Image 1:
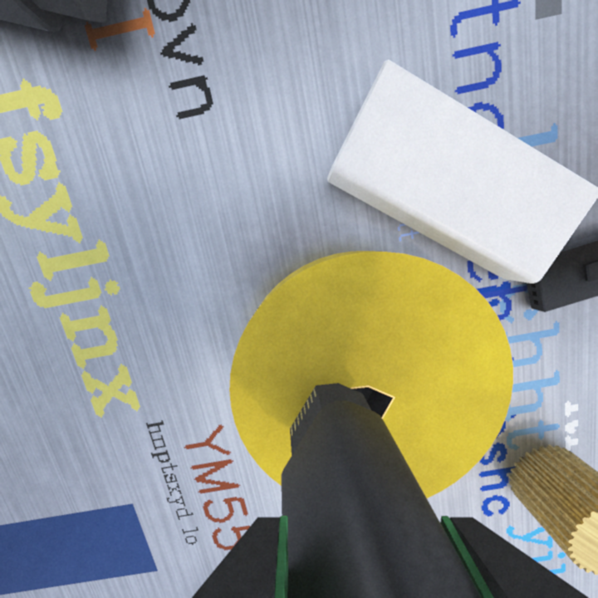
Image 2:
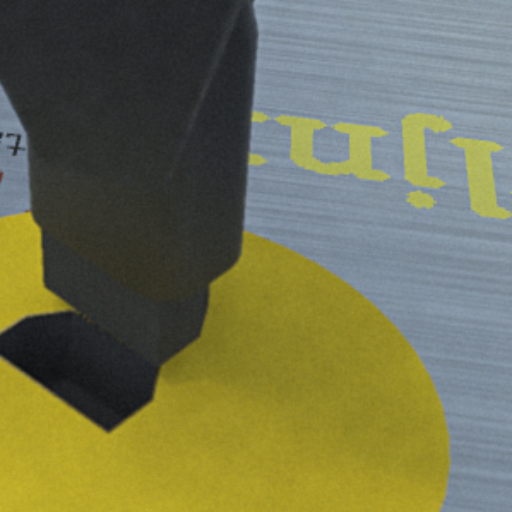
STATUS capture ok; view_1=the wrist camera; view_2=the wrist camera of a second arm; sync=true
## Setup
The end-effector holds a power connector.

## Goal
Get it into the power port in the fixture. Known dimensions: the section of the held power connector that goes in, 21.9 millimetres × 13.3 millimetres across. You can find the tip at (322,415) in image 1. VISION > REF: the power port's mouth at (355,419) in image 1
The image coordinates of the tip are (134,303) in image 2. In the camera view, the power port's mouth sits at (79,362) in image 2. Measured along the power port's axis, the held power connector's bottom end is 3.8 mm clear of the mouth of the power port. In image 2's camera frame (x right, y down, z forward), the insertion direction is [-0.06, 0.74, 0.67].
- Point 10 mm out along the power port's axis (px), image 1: (362,444)
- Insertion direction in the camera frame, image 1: [0.00, -0.19, 0.98]
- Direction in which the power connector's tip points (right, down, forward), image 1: [-0.08, -0.26, 0.96]
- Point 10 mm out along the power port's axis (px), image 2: (85,305)
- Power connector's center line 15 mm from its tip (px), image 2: (134,219)
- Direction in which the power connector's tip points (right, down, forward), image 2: [0.03, 0.70, 0.72]
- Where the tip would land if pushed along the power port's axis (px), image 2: (131,324)
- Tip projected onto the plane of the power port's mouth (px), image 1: (321,407)
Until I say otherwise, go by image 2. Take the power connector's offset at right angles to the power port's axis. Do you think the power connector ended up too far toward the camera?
No
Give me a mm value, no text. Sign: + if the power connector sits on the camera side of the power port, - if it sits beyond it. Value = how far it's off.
-8.9
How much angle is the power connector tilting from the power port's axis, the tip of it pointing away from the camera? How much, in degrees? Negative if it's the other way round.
4
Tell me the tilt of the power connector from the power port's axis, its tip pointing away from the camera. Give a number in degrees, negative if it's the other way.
4
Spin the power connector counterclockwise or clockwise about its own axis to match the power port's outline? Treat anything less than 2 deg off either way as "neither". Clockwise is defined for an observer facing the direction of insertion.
Counterclockwise
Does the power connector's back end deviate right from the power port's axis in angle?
No
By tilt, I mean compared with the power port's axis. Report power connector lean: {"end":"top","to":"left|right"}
{"end":"top","to":"left"}
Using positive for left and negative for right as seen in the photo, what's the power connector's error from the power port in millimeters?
-6.4 mm
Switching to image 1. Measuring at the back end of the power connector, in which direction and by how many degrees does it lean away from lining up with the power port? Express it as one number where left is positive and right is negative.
-4°
